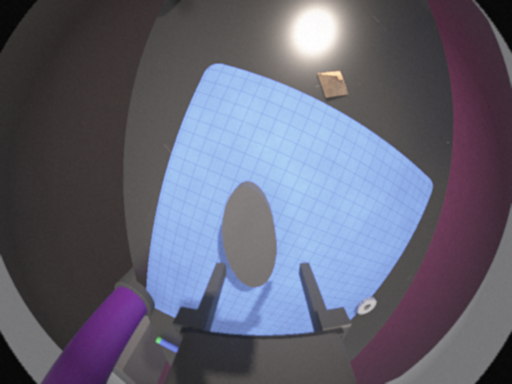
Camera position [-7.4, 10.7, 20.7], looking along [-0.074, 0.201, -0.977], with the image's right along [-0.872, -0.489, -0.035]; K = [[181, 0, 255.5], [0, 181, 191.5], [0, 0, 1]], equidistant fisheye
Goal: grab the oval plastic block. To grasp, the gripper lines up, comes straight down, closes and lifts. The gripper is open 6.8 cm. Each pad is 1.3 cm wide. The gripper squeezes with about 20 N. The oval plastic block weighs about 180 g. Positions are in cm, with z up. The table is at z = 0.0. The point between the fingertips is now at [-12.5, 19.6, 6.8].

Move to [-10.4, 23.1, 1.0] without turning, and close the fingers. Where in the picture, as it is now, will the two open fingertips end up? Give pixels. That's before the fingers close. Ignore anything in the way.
[208, 252] and [261, 254]

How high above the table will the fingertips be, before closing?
1.0 cm

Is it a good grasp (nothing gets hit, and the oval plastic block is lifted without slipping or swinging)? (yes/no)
no

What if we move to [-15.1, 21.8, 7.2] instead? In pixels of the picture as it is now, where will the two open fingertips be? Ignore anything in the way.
[239, 294] and [307, 293]

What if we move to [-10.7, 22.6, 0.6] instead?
[213, 249] and [265, 250]

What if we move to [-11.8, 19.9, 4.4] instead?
[223, 253] and [288, 254]

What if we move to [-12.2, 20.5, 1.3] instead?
[229, 245] and [284, 245]

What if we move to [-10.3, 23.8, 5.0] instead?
[196, 273] and [256, 277]

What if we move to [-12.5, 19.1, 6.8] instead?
[228, 264] and [301, 264]

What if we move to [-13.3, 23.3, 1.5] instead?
[227, 265] and [280, 266]
